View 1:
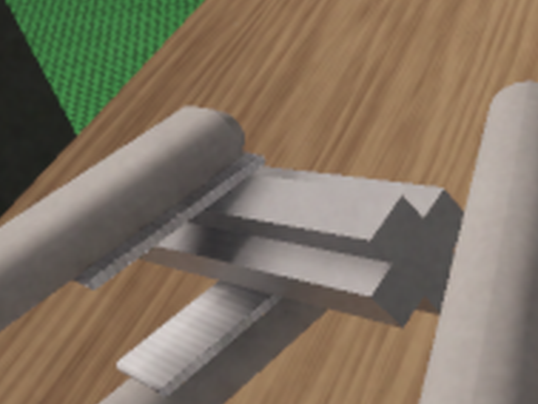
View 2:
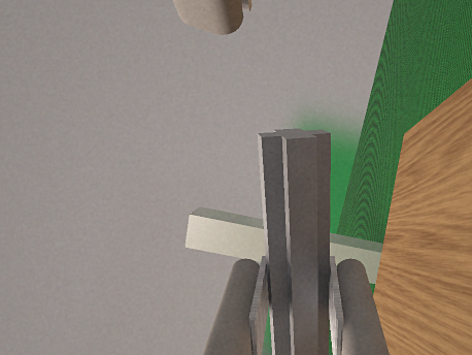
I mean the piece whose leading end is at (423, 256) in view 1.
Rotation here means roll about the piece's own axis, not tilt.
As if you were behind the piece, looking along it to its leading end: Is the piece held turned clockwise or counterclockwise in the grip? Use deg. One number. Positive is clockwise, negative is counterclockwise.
14

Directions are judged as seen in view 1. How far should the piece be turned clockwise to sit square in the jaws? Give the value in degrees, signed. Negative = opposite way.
14

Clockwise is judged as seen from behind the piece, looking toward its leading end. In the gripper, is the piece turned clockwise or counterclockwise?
Clockwise
